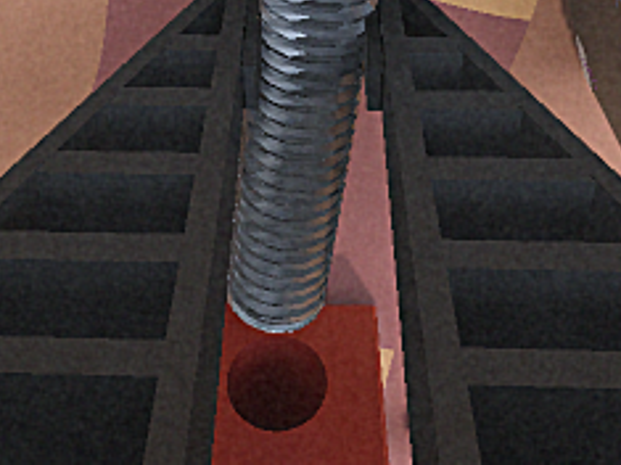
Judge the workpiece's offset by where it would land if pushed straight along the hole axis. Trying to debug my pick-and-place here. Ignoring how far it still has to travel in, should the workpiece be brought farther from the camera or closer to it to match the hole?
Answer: Farther

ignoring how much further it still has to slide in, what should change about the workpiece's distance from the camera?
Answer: make it farther

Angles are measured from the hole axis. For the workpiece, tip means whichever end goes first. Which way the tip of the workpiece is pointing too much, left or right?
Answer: It points too much to the left.
